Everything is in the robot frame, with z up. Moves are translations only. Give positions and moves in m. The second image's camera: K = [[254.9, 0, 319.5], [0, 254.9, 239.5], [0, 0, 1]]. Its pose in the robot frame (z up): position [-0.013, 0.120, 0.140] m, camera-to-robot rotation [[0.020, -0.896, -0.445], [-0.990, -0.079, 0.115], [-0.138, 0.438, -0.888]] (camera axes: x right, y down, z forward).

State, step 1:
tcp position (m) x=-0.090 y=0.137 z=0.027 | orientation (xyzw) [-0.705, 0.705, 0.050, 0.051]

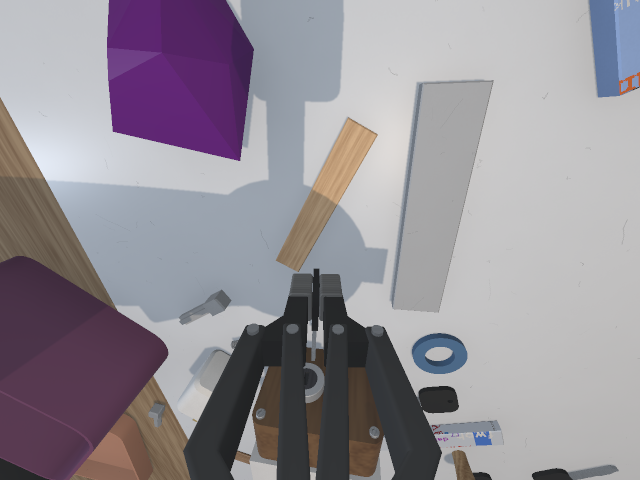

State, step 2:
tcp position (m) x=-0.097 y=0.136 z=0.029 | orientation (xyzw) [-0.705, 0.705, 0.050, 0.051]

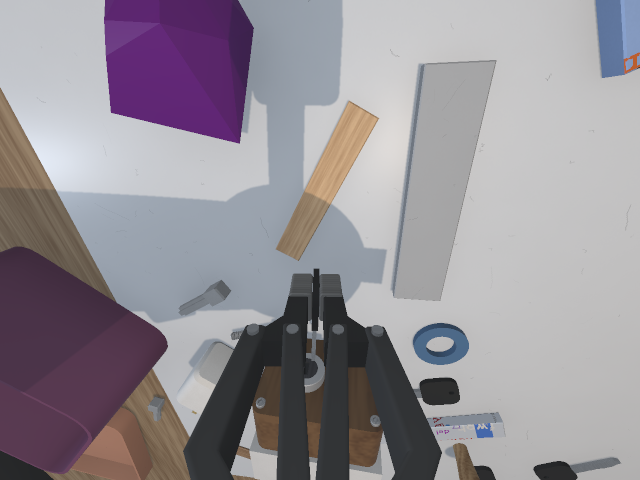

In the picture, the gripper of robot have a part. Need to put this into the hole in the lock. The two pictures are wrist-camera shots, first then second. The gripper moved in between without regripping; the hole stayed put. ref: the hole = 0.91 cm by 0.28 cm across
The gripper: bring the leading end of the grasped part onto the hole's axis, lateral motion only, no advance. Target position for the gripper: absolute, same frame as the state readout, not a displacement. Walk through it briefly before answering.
Now at x=-0.097 y=0.136 z=0.029
Move by x=0.000 y=0.004 z=0.000
x: -0.097 + 0.000 = -0.097
y: 0.136 + 0.004 = 0.140
z: 0.029 + 0.000 = 0.029
So: x=-0.097 y=0.140 z=0.029
